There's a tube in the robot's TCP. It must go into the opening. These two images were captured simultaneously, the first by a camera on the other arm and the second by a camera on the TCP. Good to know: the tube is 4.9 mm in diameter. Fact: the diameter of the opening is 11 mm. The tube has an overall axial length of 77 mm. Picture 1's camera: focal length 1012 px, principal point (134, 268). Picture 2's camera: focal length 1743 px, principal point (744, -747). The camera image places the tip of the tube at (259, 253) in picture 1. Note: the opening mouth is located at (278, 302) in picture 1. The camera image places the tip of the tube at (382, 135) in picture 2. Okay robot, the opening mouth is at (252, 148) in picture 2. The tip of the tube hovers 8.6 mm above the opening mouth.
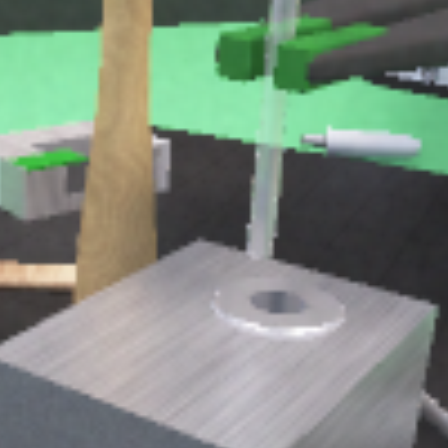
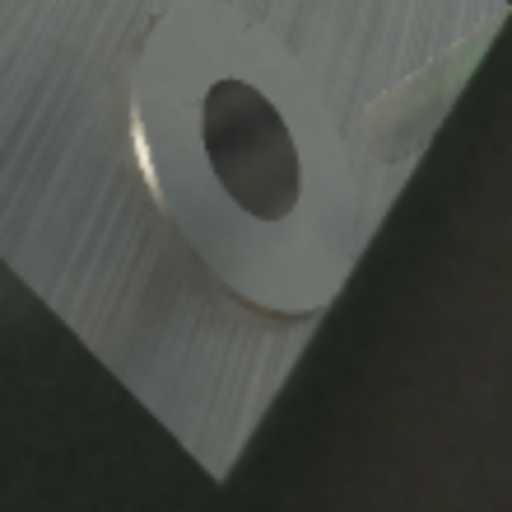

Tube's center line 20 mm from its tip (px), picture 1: (269, 152)
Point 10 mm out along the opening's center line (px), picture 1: (283, 253)
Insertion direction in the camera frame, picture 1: [-0.05, 0.92, 0.38]
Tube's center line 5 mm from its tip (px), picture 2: (434, 98)
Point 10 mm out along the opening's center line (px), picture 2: (355, 74)
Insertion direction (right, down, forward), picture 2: [-0.80, 0.59, 0.08]
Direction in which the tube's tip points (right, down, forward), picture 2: [-0.80, 0.59, 0.08]
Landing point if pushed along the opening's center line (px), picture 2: (293, 198)
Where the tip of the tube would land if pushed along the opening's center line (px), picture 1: (255, 294)
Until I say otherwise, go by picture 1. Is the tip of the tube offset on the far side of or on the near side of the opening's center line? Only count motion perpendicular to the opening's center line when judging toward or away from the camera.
Far side
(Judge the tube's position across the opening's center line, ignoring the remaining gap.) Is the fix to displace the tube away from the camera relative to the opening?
No
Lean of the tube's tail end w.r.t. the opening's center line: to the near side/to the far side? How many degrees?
0.0°
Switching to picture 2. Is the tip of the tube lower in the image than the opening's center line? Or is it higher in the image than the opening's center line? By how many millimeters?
4.7 mm lower
